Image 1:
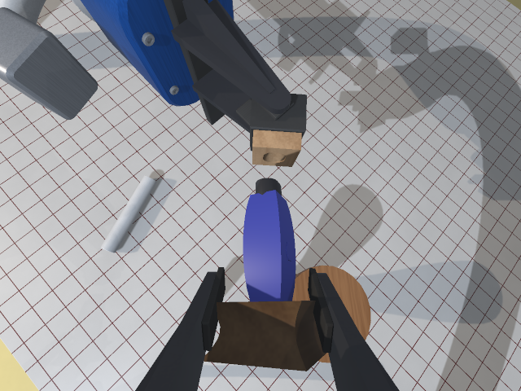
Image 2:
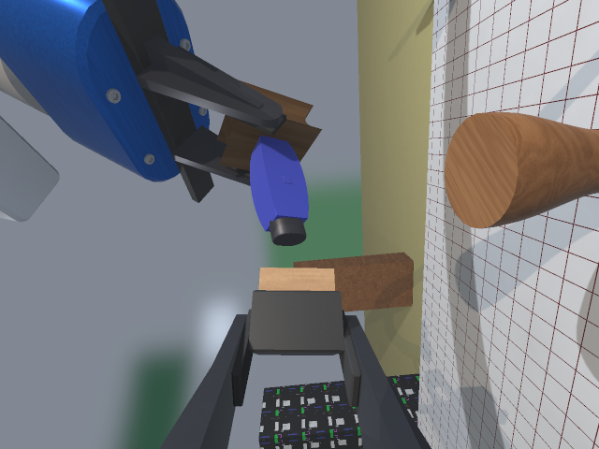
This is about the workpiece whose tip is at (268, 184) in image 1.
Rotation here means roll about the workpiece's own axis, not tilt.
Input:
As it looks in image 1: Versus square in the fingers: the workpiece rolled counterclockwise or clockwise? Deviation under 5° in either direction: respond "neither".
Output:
Counterclockwise
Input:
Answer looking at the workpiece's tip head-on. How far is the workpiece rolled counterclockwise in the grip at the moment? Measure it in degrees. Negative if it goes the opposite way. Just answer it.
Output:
-24
